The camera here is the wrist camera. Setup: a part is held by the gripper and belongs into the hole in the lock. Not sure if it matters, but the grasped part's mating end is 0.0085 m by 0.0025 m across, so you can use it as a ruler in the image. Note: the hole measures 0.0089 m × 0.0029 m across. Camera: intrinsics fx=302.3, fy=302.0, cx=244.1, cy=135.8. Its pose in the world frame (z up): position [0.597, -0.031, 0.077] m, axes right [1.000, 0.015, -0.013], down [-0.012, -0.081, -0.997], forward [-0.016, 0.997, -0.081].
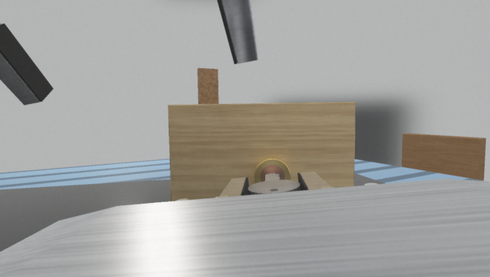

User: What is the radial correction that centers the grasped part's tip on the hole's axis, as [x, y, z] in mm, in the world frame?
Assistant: [0.0, 0.0, -1.2]
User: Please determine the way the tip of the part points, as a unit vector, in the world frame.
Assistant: [0.06, 1.00, 0.00]
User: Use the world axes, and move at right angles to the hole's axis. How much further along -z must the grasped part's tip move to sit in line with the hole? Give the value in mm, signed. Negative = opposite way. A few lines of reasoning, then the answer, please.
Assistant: Move right ≈ 0.0 mm, along [1.00, -0.06, -0.01]
Move down in the image ≈ 1.2 mm, along [-0.01, 0.00, -1.00]
z: 0.0 × -0.01 + 1.2 × -1.0 = -1.2 mm
=> 1.2
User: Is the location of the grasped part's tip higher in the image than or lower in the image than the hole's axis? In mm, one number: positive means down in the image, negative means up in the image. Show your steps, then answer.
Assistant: Tip at (272, 175), hole at (272, 176)
Gap along the axis ≈ 1.4 mm
Pushed straight in, it lands at (272, 174)
Its miss has a component of 1.9 px up in the image
Scale that way ≈ 1.65 px/mm
Offset = 1.9 / 1.65 = 1.2 mm
=> -1.2
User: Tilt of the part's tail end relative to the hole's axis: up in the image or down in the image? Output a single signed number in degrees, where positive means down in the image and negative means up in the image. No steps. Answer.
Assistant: 0
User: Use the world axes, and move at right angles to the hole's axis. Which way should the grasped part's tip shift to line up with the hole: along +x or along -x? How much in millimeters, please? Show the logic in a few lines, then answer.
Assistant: Move right ≈ 0.0 mm, along [1.00, -0.06, -0.01]
Move down in the image ≈ 1.2 mm, along [-0.01, 0.00, -1.00]
x: 0.0 × 1.0 + 1.2 × -0.01 = 0.0 mm
=> 0.0 mm
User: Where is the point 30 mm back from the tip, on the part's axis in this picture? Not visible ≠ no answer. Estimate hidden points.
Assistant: (273, 187)
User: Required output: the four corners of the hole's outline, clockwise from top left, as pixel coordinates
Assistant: (264, 174), (280, 174), (280, 179), (265, 178)
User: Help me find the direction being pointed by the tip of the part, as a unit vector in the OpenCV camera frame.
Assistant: [0.07, -0.08, 0.99]
